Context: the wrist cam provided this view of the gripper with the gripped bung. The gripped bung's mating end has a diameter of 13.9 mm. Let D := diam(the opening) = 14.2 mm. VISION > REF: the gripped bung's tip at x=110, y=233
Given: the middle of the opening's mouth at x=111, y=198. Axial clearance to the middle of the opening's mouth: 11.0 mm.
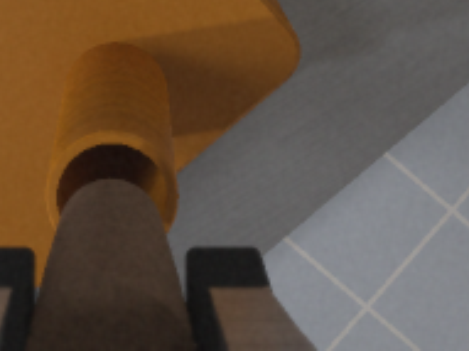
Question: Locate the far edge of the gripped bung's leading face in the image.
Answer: x=108, y=289
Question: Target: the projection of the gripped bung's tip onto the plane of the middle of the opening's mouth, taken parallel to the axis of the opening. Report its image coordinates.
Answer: x=112, y=189
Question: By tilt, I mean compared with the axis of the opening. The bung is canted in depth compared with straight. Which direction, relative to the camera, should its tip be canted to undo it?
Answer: Toward the camera
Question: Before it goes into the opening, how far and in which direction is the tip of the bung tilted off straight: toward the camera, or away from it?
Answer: 9° away from the camera
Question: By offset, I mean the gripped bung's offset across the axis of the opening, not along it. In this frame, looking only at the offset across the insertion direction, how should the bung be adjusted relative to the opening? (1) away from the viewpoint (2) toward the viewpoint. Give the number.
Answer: 1
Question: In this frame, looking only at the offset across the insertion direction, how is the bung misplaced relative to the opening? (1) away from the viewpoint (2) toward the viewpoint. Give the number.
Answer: 2
